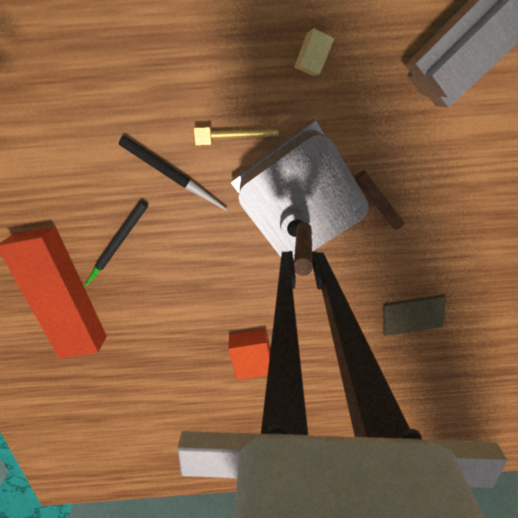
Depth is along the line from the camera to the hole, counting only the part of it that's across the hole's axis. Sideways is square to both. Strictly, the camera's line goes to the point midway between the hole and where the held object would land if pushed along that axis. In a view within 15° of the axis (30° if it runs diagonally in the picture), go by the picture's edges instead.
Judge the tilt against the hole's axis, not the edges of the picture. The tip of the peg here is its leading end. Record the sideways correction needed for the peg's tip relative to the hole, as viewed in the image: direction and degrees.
Left, 8°

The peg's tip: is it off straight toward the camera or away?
Away, by 5°.

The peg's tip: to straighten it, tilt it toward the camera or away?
Toward, by 5°.

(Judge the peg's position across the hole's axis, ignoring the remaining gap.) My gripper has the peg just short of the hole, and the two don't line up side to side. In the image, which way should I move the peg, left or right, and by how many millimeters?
Left, 5 mm

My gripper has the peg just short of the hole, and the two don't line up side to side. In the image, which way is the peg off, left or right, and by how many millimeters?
Right, 5 mm
